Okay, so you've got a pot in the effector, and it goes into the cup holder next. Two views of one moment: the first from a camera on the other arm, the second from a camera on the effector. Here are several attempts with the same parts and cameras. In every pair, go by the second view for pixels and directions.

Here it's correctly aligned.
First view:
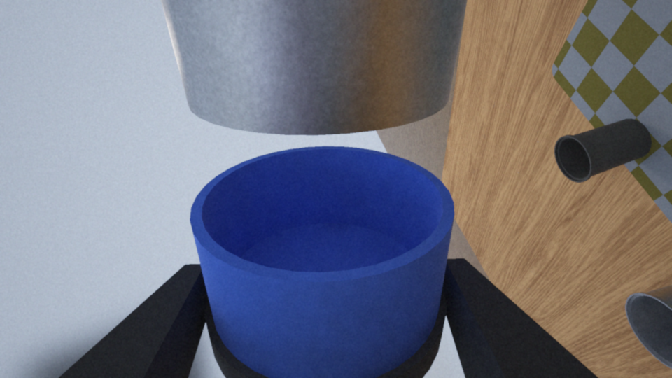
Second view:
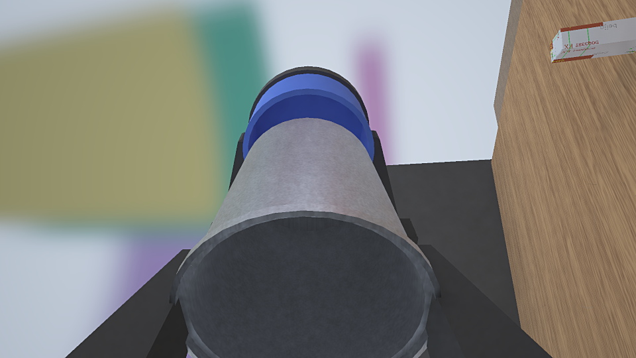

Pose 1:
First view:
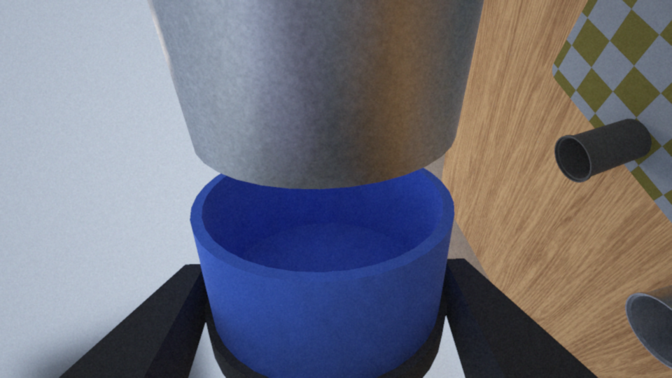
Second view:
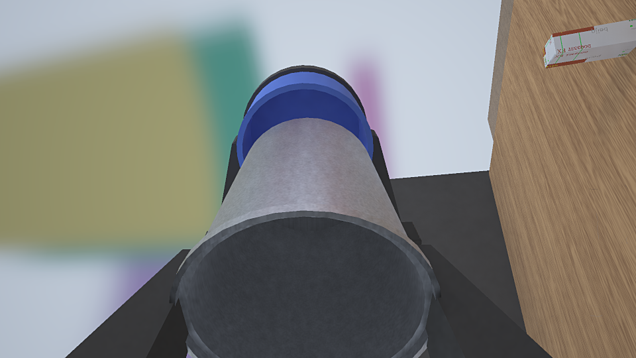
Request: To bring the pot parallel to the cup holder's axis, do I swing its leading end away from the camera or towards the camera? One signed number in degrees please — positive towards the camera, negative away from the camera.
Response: -3

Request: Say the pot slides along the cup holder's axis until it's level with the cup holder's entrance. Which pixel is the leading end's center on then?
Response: (308, 161)

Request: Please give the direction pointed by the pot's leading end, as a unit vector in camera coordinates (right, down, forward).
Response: [-0.02, -0.48, 0.88]

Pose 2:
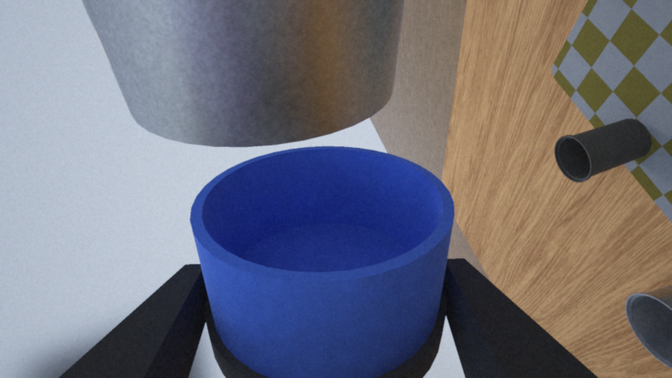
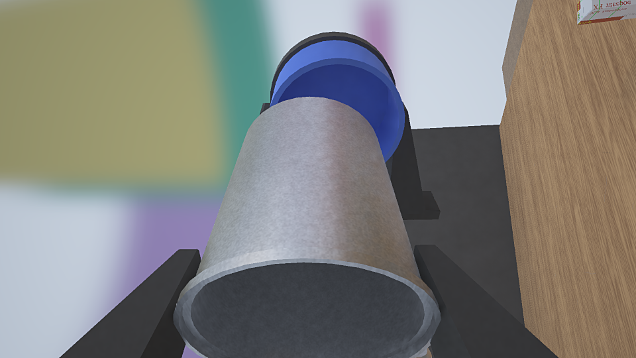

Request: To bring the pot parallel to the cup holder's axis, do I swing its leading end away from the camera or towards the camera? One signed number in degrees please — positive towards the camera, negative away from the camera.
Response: -7

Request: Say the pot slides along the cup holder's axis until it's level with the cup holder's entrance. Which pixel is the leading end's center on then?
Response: (311, 127)

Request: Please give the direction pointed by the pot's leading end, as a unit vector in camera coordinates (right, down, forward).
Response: [0.00, -0.67, 0.74]

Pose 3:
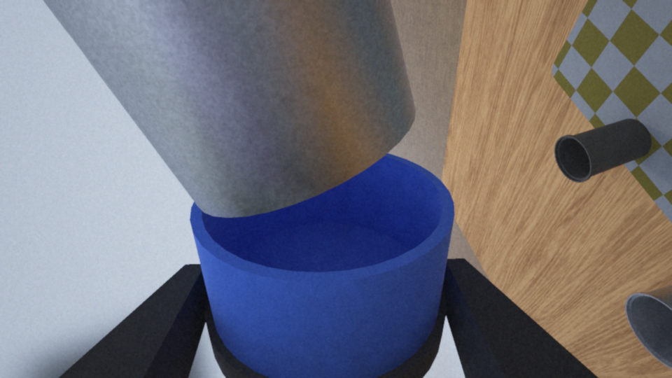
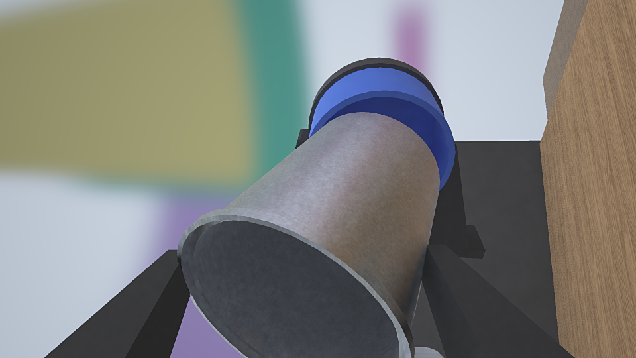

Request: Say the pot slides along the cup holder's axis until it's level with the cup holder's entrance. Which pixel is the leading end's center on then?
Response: (368, 159)

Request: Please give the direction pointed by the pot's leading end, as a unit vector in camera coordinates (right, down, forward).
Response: [0.42, -0.51, 0.75]
